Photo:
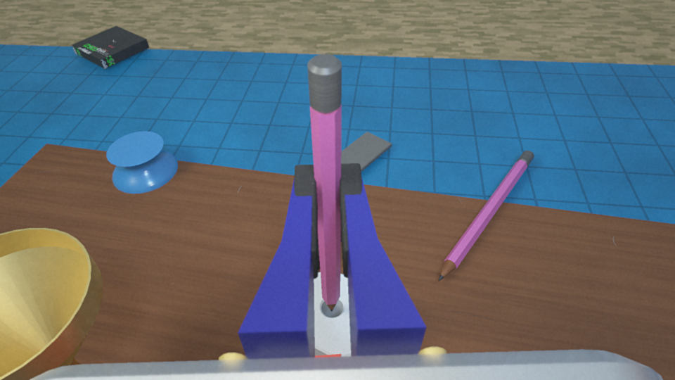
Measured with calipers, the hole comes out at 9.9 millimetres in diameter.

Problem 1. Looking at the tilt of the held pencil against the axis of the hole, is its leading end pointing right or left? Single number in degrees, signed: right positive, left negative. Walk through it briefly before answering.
Leading end at (331, 310)
50 mm back along its center line: (329, 247)
If it were straight, that would be at (326, 238)
The difference has a component of 2.6 px right
At about 2.85 px/mm, that's 2.6 / 2.85 = 0.9 mm
Its upper end leans asin(0.9 / 50) = 1° that way, so its leading end points left
Final answer: -1
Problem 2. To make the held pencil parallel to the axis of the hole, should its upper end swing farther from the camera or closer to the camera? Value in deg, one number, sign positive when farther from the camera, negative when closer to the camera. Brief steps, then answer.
If it were straight, the held pencil would be seen about 30° from end-on
It's seen about 25° from end-on
Its upper end leans 30 - 25 = 5° closer to the camera, so its leading end points farther from the camera
Final answer: 5
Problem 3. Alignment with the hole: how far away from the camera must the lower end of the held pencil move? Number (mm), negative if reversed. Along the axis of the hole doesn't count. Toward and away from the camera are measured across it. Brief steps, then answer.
Leading end at (331, 310), hole at (332, 306)
Gap along the axis ≈ 1.6 mm
Pushed straight in, it lands at (331, 312)
Its miss has a component of 5.7 px closer to the camera
Scale that way ≈ 2.04 px/mm
Offset = 5.7 / 2.04 = 2.8 mm
Final answer: 2.8
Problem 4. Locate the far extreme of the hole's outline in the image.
(331, 296)
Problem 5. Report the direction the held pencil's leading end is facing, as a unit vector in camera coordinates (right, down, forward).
[0.02, 0.64, 0.77]
